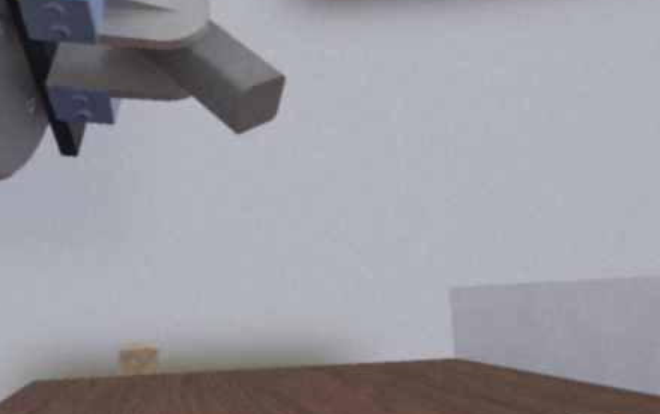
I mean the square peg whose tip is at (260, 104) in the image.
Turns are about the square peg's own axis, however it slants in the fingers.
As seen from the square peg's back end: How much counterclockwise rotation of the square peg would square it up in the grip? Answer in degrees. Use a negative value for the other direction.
-19.1

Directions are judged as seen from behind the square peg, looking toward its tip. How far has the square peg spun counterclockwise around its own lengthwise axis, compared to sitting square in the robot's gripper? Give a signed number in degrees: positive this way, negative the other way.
19.1

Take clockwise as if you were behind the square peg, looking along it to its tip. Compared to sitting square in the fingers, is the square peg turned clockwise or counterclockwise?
counterclockwise

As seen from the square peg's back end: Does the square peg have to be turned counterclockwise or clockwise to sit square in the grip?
clockwise
